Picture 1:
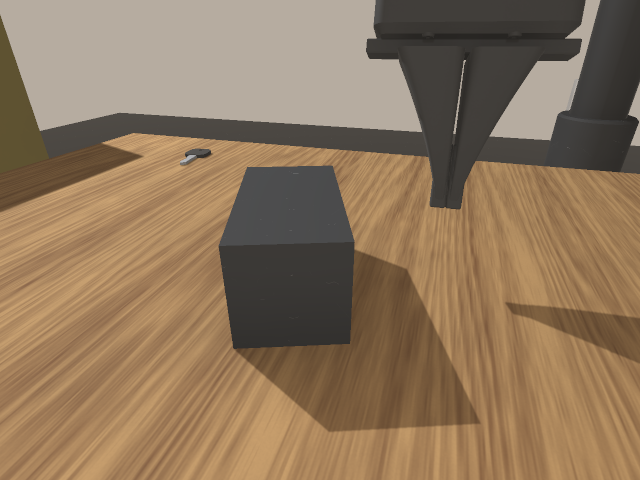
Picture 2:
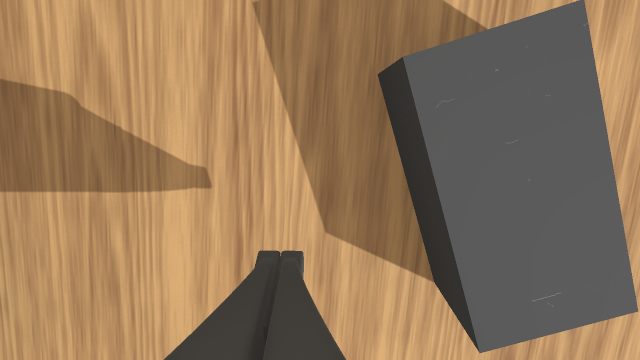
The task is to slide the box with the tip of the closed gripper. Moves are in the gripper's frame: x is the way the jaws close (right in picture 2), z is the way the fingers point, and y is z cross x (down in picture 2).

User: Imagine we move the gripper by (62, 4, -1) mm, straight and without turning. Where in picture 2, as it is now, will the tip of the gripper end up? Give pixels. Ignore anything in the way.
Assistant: (475, 273)

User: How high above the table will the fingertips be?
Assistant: 40 mm

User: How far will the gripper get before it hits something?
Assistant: About 46 mm

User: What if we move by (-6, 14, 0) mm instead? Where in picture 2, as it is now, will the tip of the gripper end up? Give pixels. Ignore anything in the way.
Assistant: (264, 294)

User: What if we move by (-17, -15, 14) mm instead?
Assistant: (231, 196)

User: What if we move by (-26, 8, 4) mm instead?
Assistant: (207, 269)

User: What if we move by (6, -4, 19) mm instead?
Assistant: (303, 217)

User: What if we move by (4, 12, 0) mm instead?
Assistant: (296, 289)

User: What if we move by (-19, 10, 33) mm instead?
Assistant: (244, 227)
